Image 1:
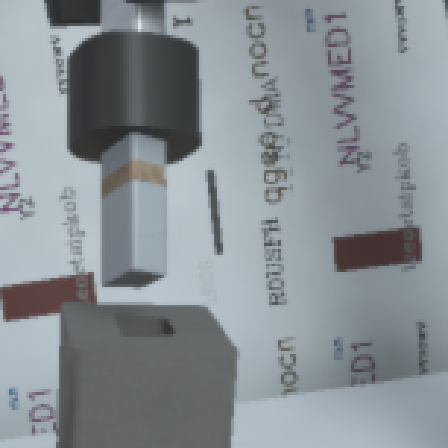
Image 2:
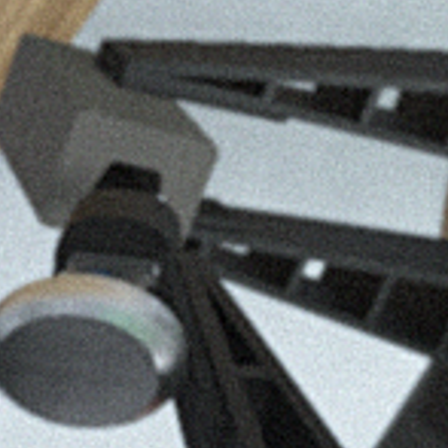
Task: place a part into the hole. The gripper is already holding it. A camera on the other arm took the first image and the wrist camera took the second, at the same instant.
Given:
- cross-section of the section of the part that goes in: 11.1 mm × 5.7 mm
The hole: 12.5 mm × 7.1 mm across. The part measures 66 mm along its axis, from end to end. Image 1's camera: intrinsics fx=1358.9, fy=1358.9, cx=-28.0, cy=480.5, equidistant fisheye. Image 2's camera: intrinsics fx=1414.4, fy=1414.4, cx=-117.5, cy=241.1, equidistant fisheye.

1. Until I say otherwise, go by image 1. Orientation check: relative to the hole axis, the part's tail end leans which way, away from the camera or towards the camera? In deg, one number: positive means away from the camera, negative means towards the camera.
+25
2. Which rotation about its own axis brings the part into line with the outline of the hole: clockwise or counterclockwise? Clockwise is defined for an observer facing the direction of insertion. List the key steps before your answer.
Across its leading end, its midline runs from (116, 278) to (154, 282)
Matched to the hole, that would run from (114, 279) to (156, 280)
So it's rolled about 16° counterclockwise
Answer: Clockwise
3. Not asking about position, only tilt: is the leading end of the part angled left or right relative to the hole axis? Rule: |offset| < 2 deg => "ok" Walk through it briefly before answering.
Leading end at (135, 280)
30 mm back along its center line: (133, 65)
If it were straight, that would be at (144, 49)
The difference has a component of 11.3 px left
At about 7.67 px/mm, that's 11.3 / 7.67 = 1.5 mm
Its tail end leans asin(1.5 / 30) = 3° that way, so its leading end points right
Answer: Right
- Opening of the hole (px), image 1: (144, 325)
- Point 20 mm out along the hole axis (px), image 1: (151, 174)
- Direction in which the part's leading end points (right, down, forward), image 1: [-0.02, 1.00, -0.07]
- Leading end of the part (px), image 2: (137, 209)
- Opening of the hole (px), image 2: (130, 185)
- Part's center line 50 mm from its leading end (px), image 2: (94, 322)
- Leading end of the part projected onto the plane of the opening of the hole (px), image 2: (126, 193)
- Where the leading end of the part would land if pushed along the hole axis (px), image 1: (133, 325)
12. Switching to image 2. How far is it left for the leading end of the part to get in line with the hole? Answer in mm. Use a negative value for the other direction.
-0.5
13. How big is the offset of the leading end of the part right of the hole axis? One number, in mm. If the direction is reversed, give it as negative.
-0.5
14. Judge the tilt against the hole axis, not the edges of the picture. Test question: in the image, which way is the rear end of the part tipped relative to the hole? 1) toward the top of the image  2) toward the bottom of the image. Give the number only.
1
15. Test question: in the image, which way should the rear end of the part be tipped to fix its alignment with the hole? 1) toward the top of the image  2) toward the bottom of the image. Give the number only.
2
